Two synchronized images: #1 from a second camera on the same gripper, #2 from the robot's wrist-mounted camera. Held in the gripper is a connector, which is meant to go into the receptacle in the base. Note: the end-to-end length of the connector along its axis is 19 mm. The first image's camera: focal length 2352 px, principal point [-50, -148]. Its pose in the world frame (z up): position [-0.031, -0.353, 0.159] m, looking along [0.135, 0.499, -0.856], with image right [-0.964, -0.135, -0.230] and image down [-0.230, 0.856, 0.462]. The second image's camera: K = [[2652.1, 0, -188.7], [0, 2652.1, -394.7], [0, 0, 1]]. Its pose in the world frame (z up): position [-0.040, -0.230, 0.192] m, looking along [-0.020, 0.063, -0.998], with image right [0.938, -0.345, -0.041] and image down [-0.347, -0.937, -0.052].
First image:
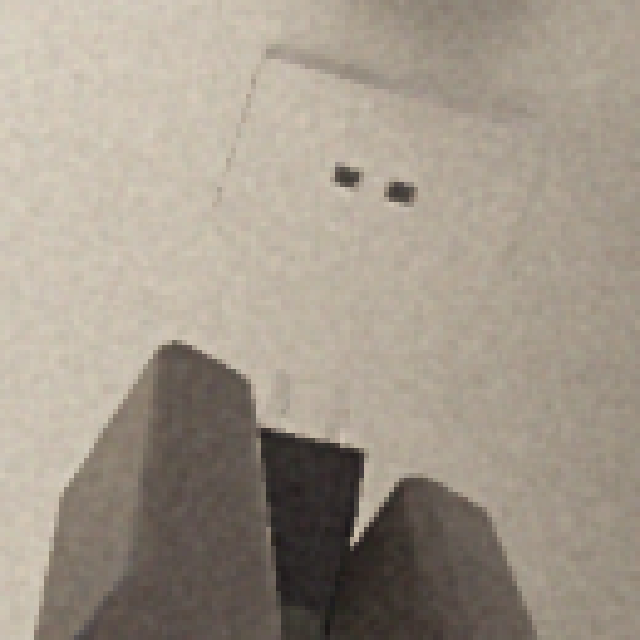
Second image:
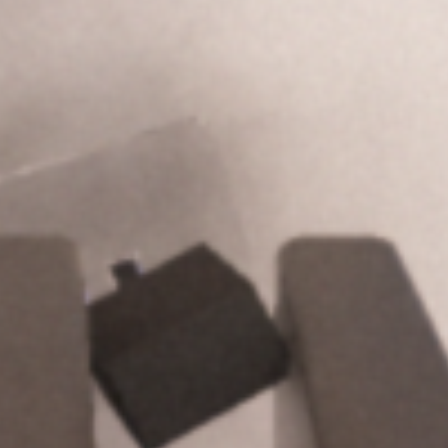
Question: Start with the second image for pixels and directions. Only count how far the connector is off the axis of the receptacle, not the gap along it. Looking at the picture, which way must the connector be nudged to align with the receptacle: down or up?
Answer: Down

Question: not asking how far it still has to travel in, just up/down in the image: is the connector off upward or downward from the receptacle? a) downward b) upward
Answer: b

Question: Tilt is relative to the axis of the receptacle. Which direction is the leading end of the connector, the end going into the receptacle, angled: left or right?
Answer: left

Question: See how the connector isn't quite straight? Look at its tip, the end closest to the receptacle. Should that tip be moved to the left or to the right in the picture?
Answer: Right

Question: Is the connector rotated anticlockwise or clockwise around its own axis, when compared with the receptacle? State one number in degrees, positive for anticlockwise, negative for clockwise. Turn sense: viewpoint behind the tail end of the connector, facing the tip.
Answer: 10

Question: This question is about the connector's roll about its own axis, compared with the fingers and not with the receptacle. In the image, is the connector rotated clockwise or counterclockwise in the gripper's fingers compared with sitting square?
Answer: counterclockwise
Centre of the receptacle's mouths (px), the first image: [373, 187]
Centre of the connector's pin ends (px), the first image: [314, 386]
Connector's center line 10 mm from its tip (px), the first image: [281, 501]
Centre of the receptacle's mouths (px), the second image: [97, 283]
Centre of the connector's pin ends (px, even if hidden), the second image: [131, 294]
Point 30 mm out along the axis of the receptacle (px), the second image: [140, 411]
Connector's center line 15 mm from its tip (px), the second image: [183, 352]
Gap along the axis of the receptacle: 17.2 mm
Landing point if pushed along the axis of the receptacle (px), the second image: [108, 234]
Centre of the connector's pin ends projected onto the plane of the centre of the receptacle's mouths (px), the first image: [340, 211]
